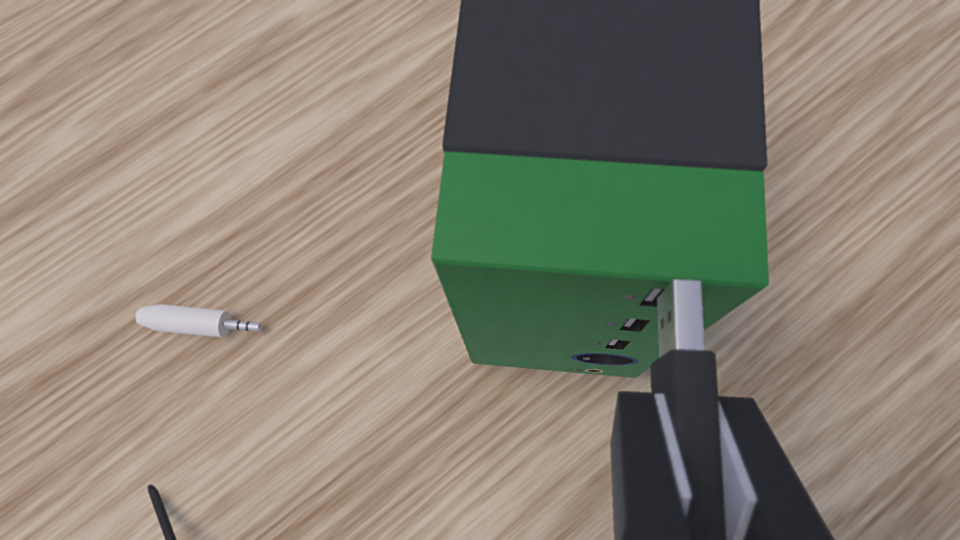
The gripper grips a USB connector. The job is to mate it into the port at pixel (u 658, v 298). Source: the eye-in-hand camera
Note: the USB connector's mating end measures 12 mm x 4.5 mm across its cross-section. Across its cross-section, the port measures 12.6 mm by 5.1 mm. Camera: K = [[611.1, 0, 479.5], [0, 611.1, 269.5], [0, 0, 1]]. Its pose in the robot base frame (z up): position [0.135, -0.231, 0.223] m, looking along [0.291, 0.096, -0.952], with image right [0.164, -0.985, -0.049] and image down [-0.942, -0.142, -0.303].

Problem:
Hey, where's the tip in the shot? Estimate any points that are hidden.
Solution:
[677, 288]
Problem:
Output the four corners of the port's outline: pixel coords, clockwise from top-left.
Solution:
[652, 288], [680, 290], [663, 307], [638, 305]
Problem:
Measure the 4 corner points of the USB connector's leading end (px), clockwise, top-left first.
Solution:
[673, 278], [701, 279], [681, 298], [656, 297]
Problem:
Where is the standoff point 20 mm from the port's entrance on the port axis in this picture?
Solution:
[657, 403]
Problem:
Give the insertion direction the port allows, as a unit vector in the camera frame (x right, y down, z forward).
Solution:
[0.10, -0.95, 0.30]
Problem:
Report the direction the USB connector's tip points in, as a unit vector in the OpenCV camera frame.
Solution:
[0.06, -0.95, 0.30]
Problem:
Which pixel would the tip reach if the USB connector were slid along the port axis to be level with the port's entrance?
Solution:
[677, 281]
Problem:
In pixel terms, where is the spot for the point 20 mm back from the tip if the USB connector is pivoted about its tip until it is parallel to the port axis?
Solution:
[677, 405]
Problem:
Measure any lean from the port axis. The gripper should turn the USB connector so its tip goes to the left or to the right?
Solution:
So the tip goes to the right.
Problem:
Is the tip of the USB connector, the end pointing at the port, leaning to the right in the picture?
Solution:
No
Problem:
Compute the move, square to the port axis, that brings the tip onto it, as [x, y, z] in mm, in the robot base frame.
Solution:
[0.0, 0.7, -11.9]
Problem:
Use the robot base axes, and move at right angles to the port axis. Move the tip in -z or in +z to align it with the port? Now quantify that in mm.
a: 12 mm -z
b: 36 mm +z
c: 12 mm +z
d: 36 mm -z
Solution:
a
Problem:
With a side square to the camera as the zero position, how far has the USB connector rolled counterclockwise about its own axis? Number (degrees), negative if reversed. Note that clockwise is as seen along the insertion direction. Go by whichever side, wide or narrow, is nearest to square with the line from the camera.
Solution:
-15
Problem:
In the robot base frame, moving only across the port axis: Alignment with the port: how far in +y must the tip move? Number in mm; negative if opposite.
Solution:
1
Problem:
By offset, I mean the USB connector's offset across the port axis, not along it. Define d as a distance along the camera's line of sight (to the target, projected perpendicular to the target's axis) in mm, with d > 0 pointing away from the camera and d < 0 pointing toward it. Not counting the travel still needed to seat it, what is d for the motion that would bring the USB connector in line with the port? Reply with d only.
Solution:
11
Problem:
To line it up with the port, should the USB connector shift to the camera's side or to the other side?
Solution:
the other side
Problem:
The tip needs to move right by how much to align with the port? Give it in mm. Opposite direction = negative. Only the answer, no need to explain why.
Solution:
-3
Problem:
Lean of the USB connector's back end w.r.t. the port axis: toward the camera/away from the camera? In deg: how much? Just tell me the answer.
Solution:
away, 1°
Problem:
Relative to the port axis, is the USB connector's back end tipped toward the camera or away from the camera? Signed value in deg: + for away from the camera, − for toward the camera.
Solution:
1
